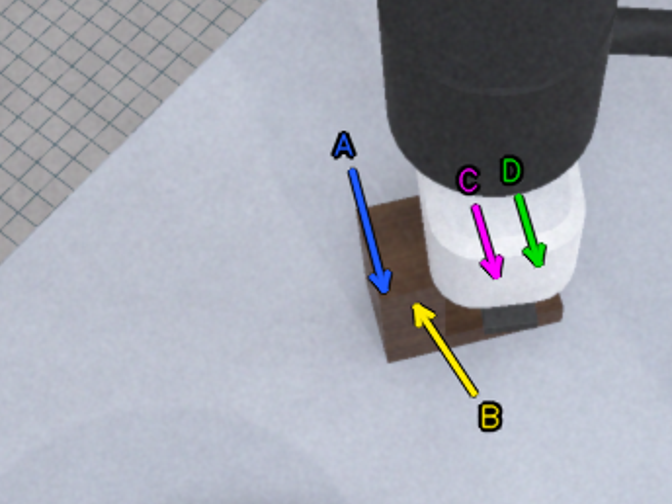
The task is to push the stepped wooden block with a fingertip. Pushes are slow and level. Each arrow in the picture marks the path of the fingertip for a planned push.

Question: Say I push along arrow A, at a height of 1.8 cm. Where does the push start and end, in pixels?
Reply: From [352, 171] to [384, 289]

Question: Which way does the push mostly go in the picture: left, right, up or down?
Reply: down

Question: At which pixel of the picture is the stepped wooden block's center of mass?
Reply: [431, 284]

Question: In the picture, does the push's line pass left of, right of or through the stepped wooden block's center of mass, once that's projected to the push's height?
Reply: Left of it

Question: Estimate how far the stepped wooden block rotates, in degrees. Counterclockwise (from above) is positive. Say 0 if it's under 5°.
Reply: 41
